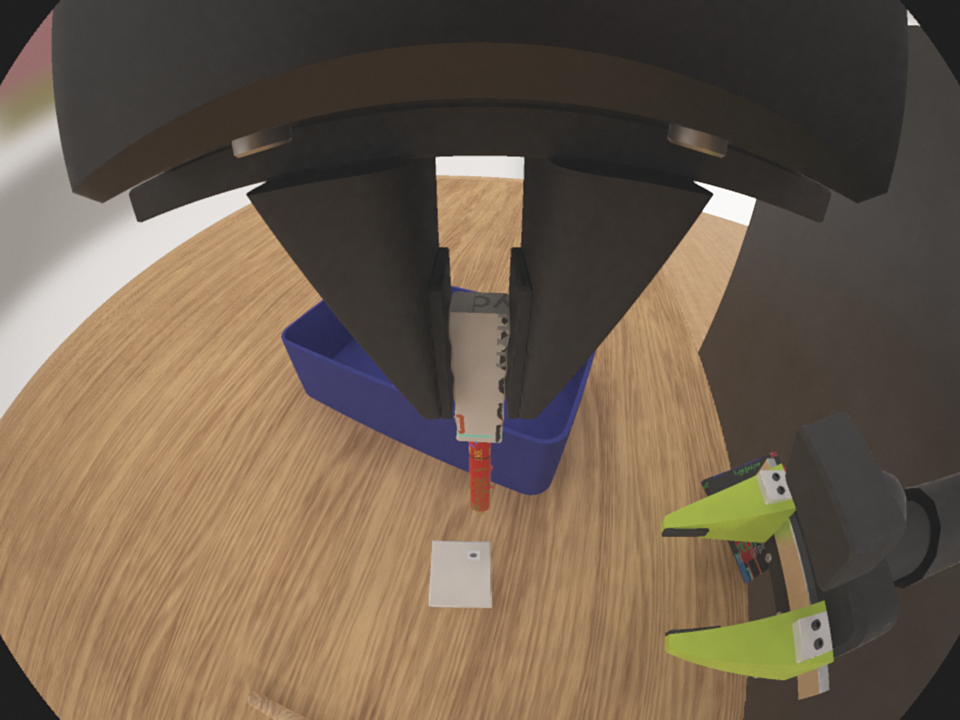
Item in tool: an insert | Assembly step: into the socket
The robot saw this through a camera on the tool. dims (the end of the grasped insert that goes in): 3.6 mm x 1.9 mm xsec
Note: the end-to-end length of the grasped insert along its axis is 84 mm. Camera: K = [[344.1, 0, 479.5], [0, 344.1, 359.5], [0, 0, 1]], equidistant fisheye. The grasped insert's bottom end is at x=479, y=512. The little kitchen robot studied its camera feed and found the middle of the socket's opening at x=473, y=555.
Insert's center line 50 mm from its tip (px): x=479, y=427
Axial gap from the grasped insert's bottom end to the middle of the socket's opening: 57 mm
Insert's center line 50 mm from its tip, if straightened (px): x=479, y=427
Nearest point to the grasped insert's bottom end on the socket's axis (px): x=470, y=512
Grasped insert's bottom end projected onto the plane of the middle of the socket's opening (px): x=479, y=554
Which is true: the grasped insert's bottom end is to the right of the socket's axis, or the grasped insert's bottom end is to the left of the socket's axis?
Right
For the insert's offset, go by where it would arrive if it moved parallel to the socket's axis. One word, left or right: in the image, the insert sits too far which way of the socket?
right
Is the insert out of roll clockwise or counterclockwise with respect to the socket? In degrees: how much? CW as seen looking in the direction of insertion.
Unclear from this view: somewhere between 24.0° clockwise and 12.0° counterclockwise. I'd look again from closer, or from another side.
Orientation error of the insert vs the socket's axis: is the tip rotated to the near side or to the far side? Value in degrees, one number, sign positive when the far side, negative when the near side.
0.0
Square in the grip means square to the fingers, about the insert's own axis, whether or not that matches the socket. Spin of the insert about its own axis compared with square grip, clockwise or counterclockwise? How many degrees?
Hard to tell from this view: somewhere between 30.0° clockwise and 5.0° counterclockwise. I'd look again from closer, or from another side.
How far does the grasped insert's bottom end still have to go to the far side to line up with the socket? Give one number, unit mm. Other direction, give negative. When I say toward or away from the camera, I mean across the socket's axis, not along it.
0
